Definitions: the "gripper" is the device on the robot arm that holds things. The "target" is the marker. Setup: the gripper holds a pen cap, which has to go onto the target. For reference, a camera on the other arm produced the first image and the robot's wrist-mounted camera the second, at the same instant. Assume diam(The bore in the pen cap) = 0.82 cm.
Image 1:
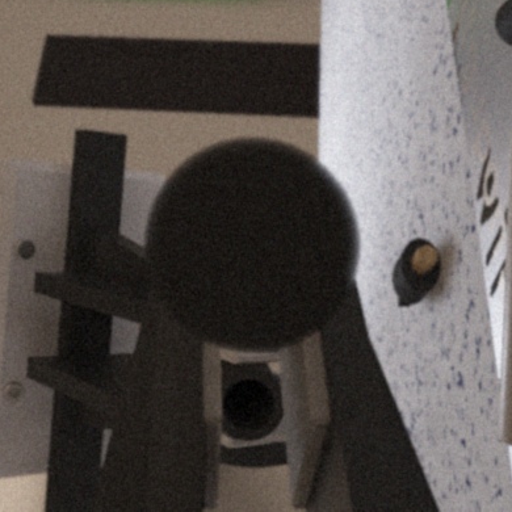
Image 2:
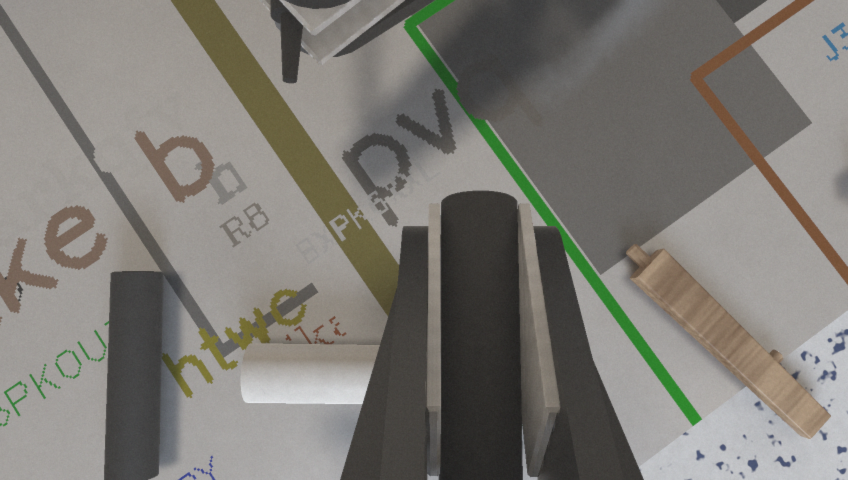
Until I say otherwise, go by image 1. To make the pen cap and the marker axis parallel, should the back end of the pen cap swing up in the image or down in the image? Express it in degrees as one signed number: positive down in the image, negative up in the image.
1
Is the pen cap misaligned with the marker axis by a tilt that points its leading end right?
yes
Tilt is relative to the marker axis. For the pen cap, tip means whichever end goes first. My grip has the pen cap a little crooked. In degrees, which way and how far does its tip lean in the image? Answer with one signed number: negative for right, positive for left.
-5°
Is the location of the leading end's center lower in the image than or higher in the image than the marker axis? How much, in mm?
lower, 29 mm
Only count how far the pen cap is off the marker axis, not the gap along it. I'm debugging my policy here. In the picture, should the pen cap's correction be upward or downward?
Upward
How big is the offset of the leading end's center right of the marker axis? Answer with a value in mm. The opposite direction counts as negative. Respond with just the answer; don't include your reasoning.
0
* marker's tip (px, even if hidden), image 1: [249, 221]
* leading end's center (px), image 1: [248, 404]
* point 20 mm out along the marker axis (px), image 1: [249, 219]
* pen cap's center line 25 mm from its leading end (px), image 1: [236, 370]
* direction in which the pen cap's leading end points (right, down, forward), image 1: [0.02, -0.01, -1.00]
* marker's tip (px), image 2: [289, 80]
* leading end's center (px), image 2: [479, 201]
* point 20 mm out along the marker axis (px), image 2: [285, 208]
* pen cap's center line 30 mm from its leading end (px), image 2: [480, 403]
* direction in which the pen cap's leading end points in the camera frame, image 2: [0.01, -0.97, 0.22]
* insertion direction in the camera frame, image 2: [0.00, -0.99, 0.13]
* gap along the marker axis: 18 mm
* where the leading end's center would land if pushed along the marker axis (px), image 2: [478, 85]
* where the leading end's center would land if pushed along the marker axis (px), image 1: [249, 437]
